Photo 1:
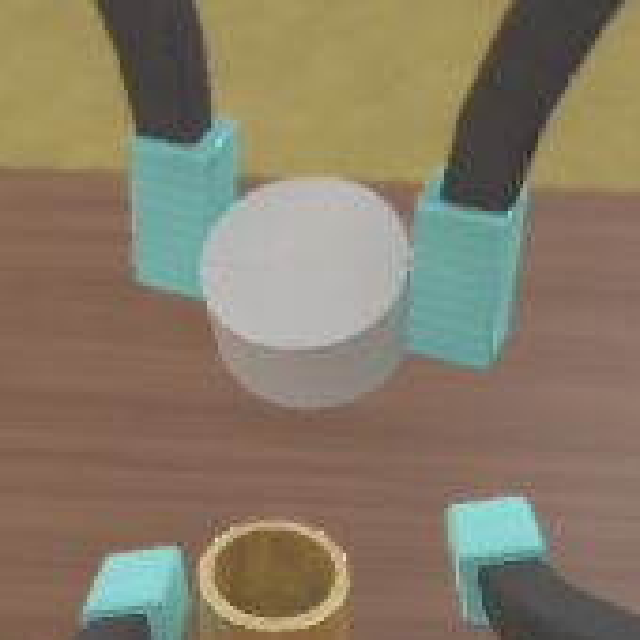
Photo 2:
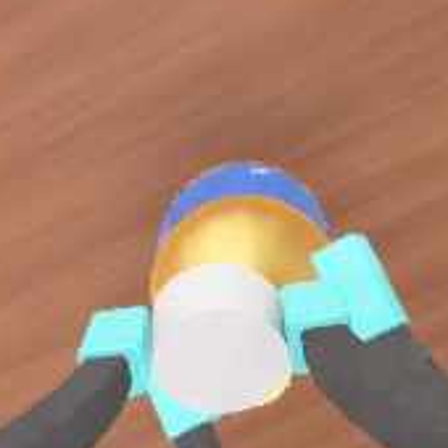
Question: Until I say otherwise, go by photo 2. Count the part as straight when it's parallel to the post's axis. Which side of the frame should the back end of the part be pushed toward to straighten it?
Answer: Left

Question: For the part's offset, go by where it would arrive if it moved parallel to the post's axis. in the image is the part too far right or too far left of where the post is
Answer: too far left

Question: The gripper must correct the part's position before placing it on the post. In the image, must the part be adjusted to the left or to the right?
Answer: To the right

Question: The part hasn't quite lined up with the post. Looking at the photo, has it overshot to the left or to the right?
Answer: It has overshot to the left.

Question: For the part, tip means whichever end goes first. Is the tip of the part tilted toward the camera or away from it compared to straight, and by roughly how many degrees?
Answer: Toward the camera, 20°

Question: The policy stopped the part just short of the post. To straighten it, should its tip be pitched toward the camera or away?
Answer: Its tip should be pitched away from the camera.

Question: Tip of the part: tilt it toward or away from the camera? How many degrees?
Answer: Away, 20°

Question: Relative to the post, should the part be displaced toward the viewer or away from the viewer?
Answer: Away from the viewer
